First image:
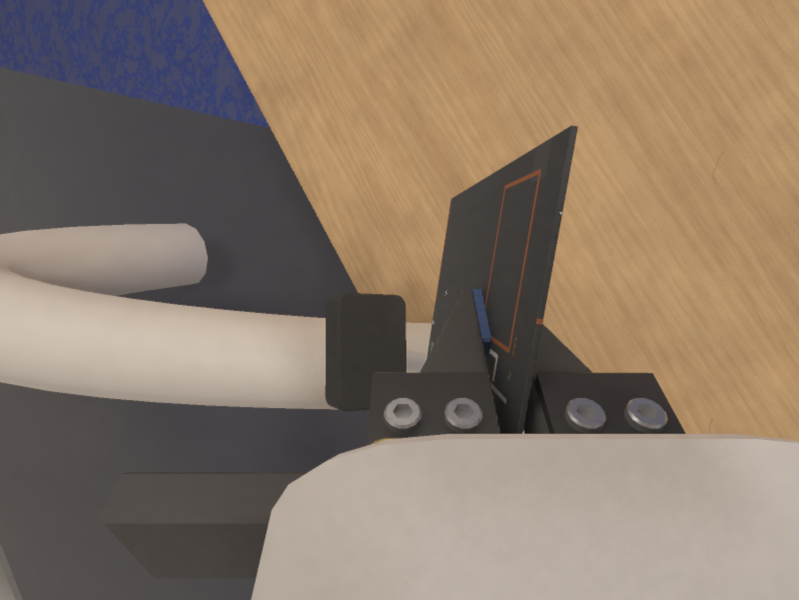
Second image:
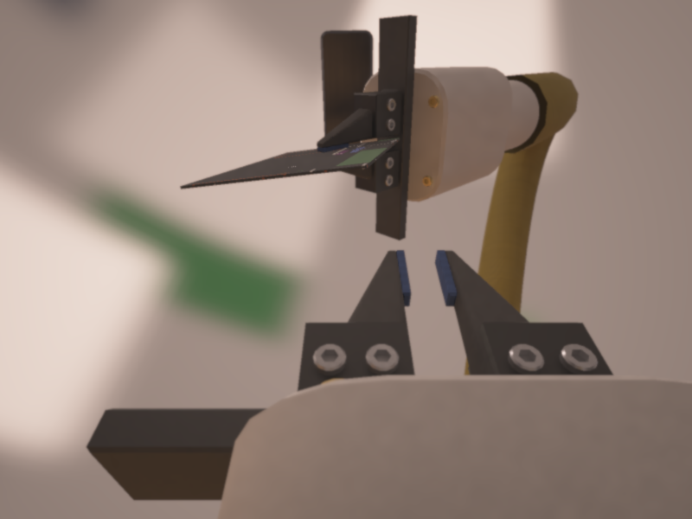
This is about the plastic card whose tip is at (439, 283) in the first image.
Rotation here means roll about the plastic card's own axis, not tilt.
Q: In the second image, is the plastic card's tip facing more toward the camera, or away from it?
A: Toward
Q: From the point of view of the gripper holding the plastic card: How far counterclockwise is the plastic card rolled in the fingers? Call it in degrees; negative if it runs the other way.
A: -8
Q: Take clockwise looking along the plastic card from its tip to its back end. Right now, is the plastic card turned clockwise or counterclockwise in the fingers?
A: Counterclockwise
